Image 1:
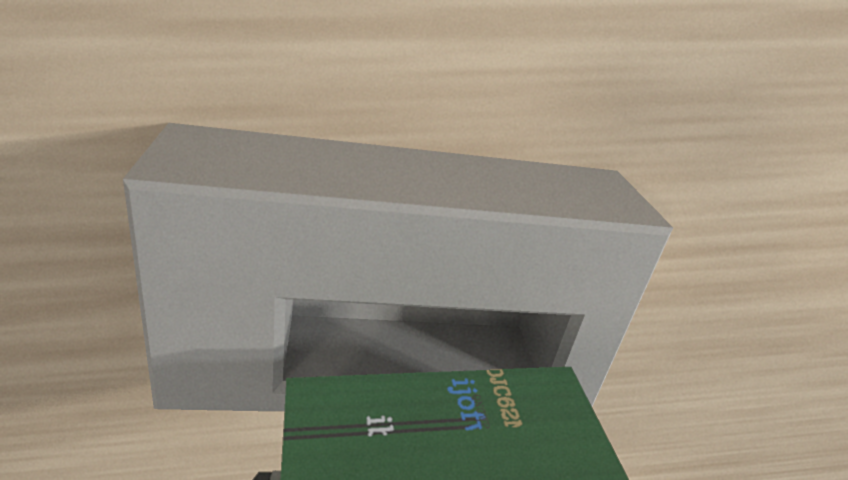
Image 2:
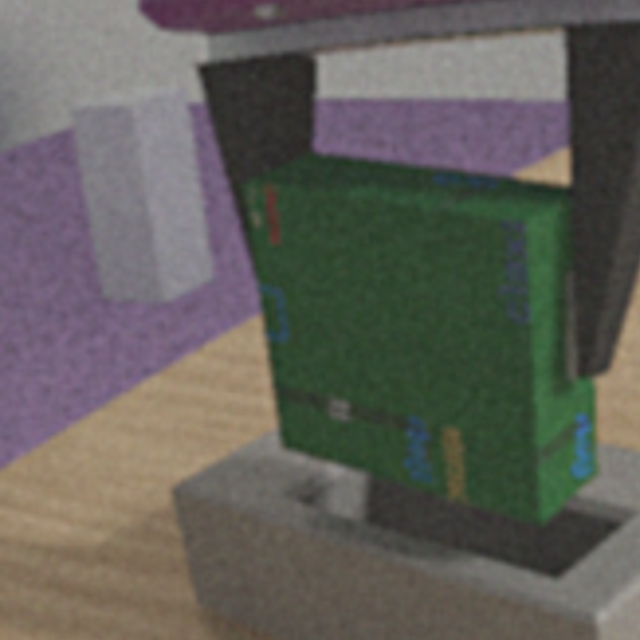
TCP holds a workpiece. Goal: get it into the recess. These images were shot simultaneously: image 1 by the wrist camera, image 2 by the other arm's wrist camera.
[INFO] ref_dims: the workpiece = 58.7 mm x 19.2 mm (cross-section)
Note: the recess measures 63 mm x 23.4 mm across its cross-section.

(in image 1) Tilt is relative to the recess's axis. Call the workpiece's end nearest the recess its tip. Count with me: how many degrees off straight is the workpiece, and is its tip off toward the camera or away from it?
3 degrees, toward the camera.

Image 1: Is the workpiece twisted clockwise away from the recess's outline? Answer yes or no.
No

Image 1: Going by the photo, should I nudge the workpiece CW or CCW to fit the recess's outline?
Nudge it 3° CW.

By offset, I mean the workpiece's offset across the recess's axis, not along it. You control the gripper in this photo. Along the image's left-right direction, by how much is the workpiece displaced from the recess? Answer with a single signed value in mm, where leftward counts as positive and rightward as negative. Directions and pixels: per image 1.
+1 mm

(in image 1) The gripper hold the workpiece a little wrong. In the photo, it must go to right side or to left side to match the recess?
Right side

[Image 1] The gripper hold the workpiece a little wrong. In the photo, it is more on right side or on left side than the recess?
Left side

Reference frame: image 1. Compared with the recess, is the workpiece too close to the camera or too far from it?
Too far

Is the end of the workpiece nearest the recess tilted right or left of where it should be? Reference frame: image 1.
left

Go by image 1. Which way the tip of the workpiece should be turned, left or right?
It should be turned to the right.

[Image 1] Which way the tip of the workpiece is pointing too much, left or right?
It points too much to the left.
